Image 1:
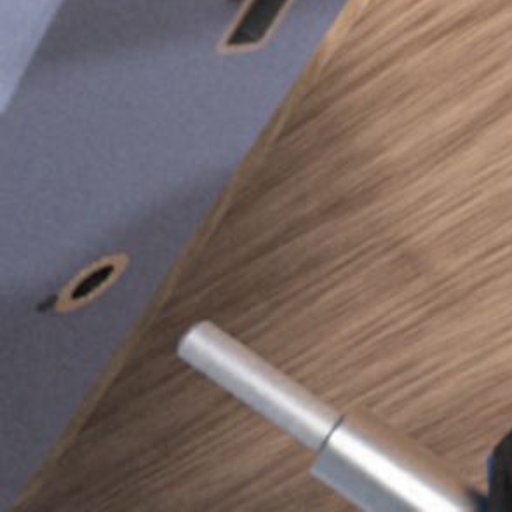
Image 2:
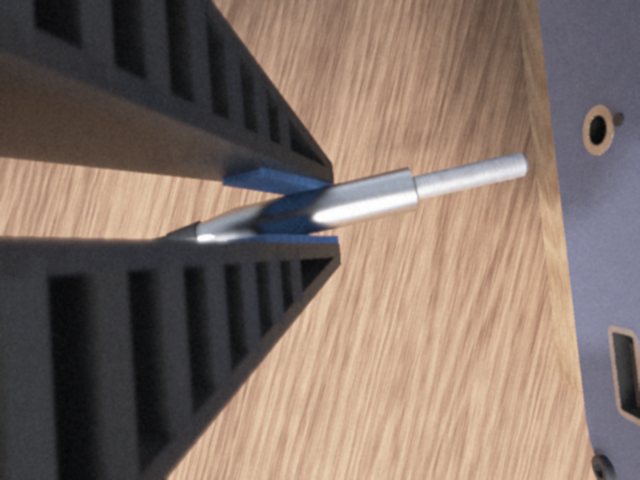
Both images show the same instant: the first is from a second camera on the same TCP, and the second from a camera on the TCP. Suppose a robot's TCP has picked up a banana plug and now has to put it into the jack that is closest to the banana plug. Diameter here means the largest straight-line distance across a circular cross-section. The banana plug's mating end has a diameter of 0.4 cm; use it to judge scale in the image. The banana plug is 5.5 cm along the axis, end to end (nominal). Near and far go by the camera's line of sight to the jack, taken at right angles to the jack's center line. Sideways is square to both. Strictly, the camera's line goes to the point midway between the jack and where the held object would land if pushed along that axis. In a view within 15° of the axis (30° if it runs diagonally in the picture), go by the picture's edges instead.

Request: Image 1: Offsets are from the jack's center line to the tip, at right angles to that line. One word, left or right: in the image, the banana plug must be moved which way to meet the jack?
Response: left

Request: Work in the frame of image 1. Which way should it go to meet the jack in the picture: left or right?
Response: Left

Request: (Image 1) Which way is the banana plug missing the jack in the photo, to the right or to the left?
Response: It's missing it to the right.

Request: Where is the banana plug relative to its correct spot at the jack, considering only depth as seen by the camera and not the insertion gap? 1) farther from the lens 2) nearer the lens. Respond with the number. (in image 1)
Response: 2

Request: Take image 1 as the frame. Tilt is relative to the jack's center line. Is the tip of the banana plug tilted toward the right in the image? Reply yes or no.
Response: no
